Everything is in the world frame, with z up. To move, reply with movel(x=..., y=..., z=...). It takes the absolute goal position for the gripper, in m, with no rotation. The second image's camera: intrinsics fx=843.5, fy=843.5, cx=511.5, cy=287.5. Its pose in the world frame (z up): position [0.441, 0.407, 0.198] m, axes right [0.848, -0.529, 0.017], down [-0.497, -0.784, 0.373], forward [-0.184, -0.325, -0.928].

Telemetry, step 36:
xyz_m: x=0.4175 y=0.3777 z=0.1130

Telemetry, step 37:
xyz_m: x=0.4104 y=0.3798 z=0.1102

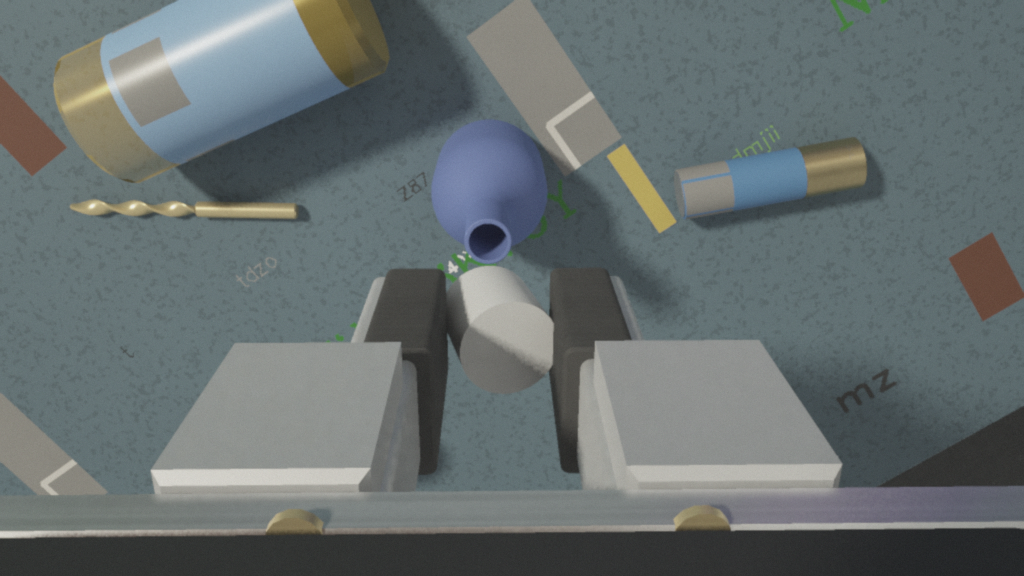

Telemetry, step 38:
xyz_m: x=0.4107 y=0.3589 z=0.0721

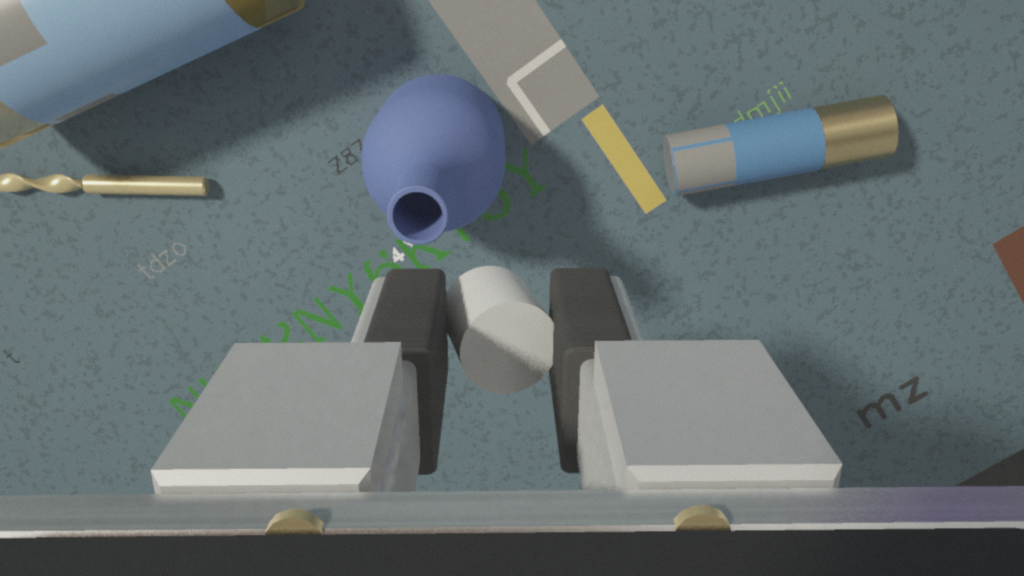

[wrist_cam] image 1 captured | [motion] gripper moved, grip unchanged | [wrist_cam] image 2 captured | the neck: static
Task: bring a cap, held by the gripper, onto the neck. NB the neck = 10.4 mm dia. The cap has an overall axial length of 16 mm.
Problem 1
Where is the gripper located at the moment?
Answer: x=0.4107 y=0.3589 z=0.0721
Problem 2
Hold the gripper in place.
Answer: movel(x=0.4107, y=0.3589, z=0.0721)
